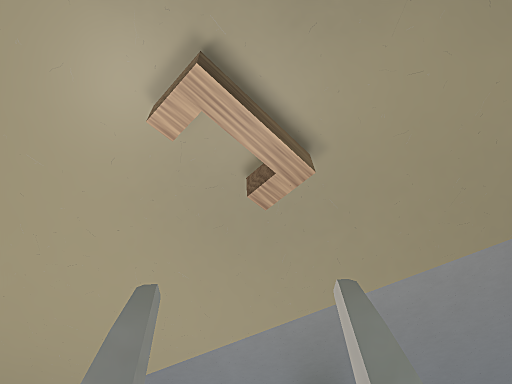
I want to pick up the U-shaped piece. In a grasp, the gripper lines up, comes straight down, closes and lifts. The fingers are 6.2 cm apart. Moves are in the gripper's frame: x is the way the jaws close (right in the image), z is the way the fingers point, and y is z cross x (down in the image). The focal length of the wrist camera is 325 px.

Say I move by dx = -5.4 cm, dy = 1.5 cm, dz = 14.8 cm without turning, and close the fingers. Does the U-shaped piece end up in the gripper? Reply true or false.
false

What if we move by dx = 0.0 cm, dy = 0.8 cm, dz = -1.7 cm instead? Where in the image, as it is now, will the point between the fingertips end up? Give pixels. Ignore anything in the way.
(249, 346)

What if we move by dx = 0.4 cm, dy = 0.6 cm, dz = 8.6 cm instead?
(250, 165)

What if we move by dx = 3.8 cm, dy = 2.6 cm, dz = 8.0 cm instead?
(306, 199)

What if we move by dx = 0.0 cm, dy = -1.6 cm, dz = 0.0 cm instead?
(248, 257)
